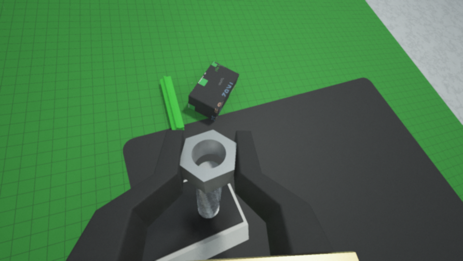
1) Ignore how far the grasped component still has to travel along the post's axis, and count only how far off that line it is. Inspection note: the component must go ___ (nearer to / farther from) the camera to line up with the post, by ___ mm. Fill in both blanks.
Nearer to, 1.8 mm
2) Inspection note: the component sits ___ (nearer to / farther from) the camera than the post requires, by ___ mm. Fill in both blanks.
Farther from, 1.8 mm
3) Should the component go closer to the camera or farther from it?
Closer
